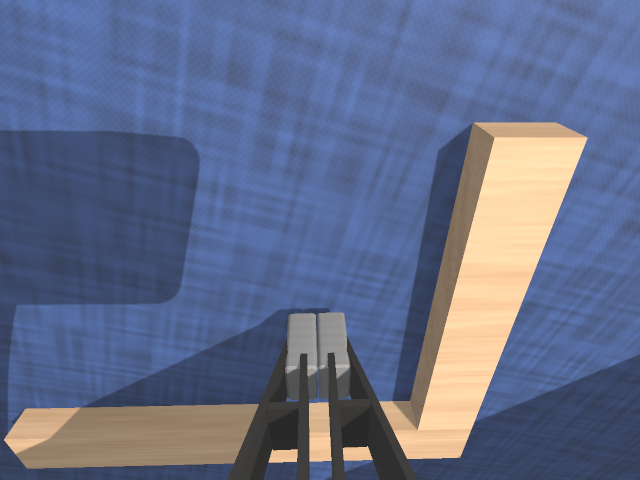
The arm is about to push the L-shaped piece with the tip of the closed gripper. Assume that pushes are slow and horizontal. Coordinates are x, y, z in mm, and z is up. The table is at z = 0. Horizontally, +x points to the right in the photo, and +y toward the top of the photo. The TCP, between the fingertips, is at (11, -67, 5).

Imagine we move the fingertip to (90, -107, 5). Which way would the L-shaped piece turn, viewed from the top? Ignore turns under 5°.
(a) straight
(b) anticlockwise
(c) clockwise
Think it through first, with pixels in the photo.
The push goes from (316, 328) to (549, 408).
In the photo, it goes mostly right.
The center of mass is at (321, 392).
The push's line passes above the center of mass.
Pushing right, above the center of mass, turns it clockwise.
Answer: c
